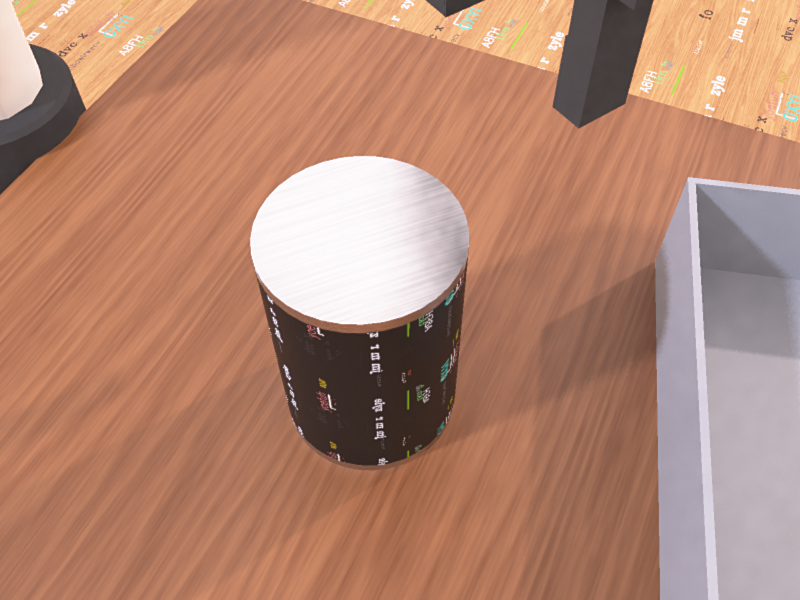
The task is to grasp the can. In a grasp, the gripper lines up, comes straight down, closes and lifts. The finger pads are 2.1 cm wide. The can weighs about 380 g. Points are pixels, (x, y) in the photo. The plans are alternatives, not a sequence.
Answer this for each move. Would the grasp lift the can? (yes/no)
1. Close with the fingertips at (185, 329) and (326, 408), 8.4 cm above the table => no
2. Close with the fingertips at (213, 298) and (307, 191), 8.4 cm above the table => no
